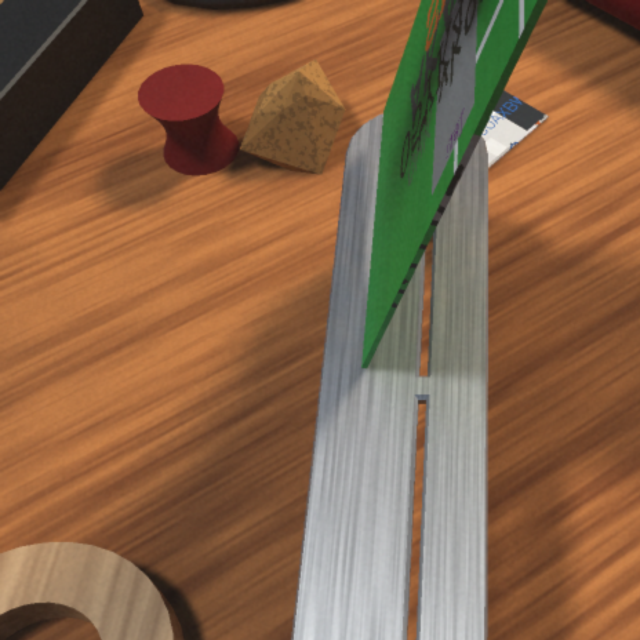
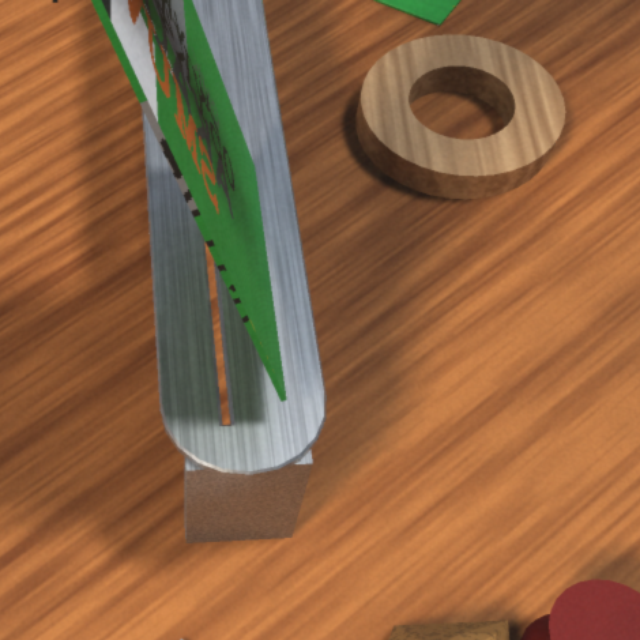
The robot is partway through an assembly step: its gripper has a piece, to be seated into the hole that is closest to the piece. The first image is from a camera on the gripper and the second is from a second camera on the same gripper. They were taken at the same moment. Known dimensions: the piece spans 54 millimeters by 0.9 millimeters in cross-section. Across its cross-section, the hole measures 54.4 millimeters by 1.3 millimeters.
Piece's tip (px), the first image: [375, 231]
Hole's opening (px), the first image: [428, 246]
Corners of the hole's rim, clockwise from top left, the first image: [430, 141], [437, 141], [427, 369], [419, 369]
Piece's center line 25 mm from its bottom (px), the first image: [411, 139]
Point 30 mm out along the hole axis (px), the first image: [417, 111]
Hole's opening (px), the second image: [213, 285]
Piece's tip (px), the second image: [267, 273]
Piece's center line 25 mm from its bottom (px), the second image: [222, 166]
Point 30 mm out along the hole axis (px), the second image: [218, 161]
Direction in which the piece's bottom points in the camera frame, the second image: [0.39, 0.53, 0.76]
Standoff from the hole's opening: 3.1 mm
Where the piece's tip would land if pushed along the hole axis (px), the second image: [265, 284]
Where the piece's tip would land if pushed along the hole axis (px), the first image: [377, 243]
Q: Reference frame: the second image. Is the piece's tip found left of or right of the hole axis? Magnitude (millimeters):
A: 9.0 mm right
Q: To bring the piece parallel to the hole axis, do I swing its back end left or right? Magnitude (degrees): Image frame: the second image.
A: 20 degrees right
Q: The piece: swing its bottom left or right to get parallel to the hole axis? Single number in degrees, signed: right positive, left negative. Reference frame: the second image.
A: -20
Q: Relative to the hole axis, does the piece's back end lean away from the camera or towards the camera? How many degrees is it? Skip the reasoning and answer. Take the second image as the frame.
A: 3 degrees away
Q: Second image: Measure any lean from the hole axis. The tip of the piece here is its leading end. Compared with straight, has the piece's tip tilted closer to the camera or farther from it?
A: Closer to the camera.
